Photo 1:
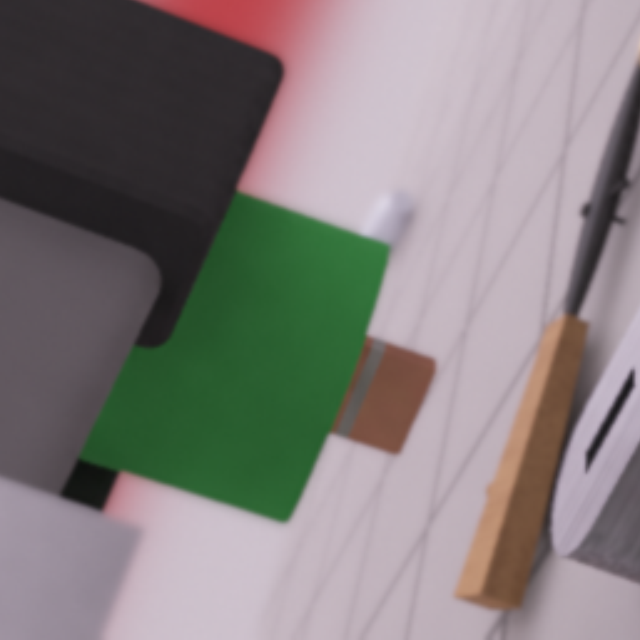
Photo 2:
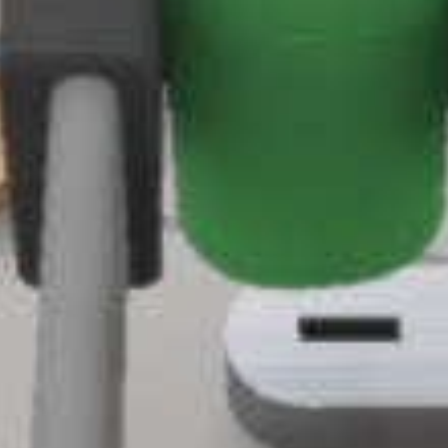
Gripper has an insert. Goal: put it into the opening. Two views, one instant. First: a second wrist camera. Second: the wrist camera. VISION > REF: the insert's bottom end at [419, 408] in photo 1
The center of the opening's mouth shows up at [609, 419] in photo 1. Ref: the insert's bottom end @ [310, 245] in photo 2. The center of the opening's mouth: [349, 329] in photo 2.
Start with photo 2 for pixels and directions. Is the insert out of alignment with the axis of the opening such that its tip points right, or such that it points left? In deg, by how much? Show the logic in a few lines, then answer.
Tip at [310, 245]
20 mm back along its center line: [308, 70]
If it were straight, that would be at [316, 70]
The difference has a component of 7.3 px left
At about 14.16 px/mm, that's 7.3 / 14.16 = 0.5 mm
Its back end leans asin(0.5 / 20) = 1° that way, so its tip points right
Final answer: Right, 1°
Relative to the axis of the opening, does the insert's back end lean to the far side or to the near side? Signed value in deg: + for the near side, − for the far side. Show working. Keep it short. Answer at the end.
Tip at [310, 245]
20 mm back along its center line: [308, 70]
If it were straight, that would be at [316, 70]
The difference has a component of 0.8 px to the near side
At about 10.48 px/mm, that's 0.8 / 10.48 = 0.1 mm
Its back end leans asin(0.1 / 20) = 0° that way
Final answer: 0
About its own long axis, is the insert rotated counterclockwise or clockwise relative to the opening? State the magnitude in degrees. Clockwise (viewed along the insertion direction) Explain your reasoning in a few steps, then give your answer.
Across its tip, its midline runs from [262, 249] to [358, 241]
Matched to the opening, that would run from [262, 246] to [358, 244]
So it's rolled about 5° counterclockwise
Final answer: Counterclockwise, 5°
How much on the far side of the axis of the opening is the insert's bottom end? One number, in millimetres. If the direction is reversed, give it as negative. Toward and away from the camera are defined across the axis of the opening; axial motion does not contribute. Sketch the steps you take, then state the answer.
Photo 2: tip at [310, 245], opening at [349, 329]
Photo 1: tip at [419, 408], opening at [609, 419]
Let g be the gap along the axis, d the offset away from photo 2's camera, and s the offset to the right in photo 2
s ≈ -3.4 mm
In photo 2 it looks 6.1 mm out along the axis: 0.58 g + 0.81 d + 0.01 s = 6.1
In photo 1 it looks 12.8 mm out along the axis: 0.96 g + 0.21 d - 0.17 s = 12.8
Solving: g = 13.1 mm, d = -1.8 mm
Final answer: -1.8
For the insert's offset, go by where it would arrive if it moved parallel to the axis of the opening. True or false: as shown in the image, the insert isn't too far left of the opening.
False
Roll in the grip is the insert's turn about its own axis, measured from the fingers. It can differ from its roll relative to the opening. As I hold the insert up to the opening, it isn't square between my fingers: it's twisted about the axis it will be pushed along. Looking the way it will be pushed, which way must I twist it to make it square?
Clockwise
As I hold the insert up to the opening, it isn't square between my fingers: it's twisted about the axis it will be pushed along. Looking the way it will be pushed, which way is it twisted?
Counterclockwise
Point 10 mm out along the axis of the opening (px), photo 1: [481, 371]
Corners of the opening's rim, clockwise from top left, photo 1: [633, 363], [635, 385], [585, 475], [585, 452]
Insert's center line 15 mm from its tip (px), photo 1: [214, 338]
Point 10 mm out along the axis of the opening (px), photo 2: [353, 253]
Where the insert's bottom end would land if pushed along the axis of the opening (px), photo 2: [307, 346]
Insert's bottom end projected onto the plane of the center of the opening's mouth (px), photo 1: [590, 471]
